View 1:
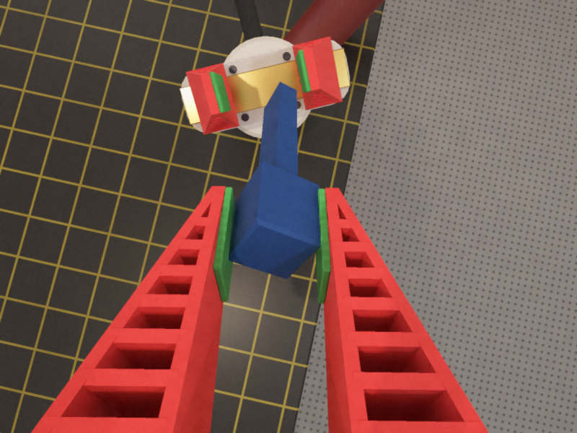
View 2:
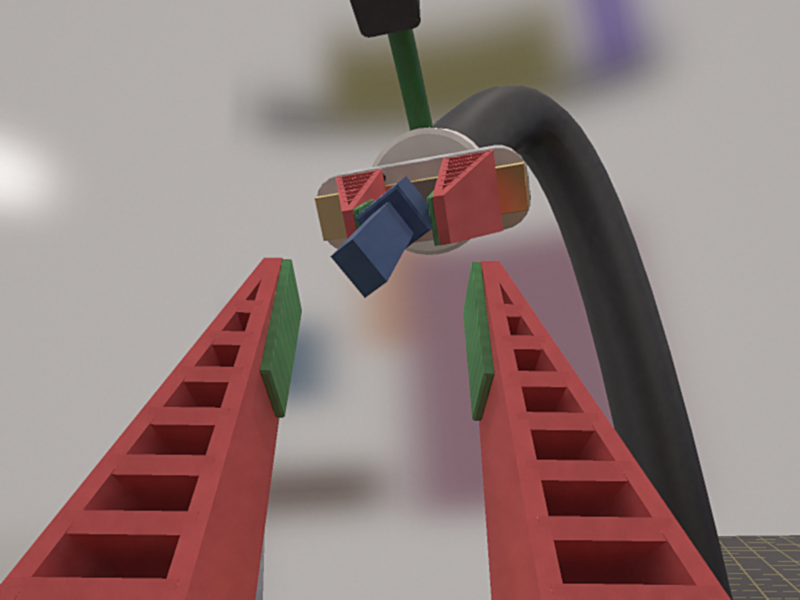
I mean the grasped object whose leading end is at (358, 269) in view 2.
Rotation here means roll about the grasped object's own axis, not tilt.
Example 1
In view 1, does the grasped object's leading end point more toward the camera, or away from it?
away
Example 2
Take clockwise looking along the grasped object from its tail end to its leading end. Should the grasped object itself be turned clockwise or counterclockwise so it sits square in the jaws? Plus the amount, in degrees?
counterclockwise, 28°
